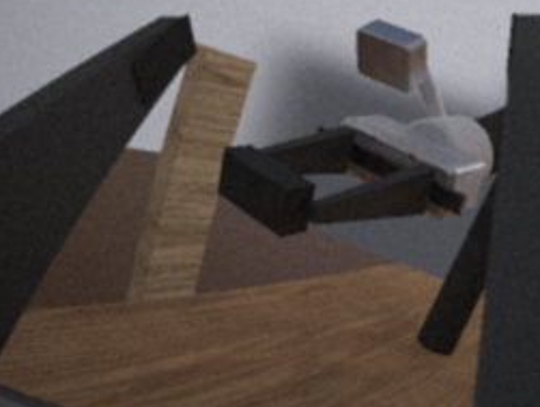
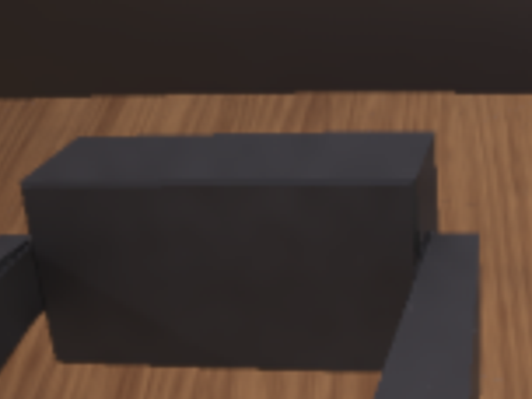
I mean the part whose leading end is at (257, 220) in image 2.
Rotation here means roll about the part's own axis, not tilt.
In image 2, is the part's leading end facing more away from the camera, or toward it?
Away
